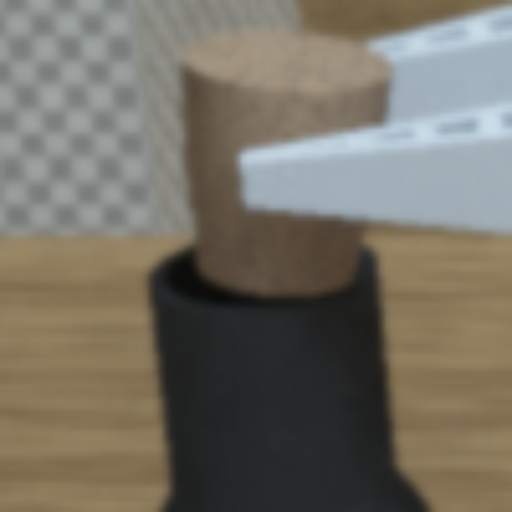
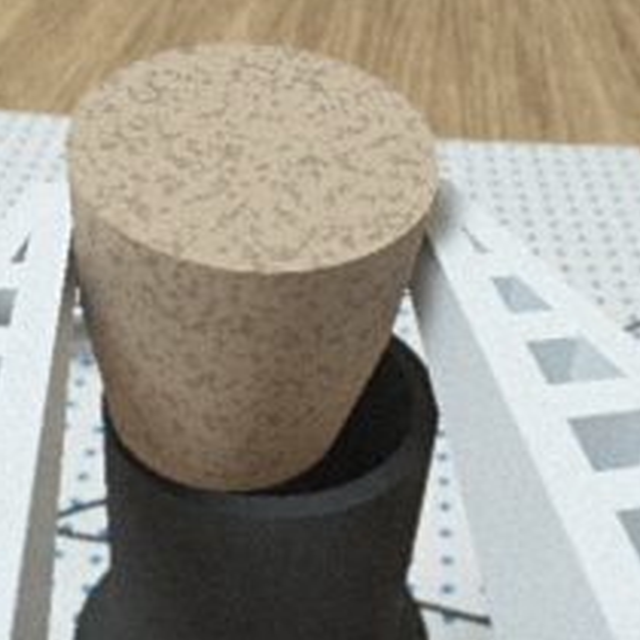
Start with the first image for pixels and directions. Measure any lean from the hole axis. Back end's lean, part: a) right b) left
a
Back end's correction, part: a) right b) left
b
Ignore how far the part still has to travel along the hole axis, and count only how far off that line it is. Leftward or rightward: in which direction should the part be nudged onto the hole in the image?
Leftward
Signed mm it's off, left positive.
-2 mm
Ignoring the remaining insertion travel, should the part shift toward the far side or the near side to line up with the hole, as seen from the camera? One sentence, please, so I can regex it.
It should shift toward the far side.
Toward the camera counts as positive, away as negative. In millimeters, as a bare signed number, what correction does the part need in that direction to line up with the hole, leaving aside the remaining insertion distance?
-5
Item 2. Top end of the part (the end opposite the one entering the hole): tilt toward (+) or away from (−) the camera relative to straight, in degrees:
-2°
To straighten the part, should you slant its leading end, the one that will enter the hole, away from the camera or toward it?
away
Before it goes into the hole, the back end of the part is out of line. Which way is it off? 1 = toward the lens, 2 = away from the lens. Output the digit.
2
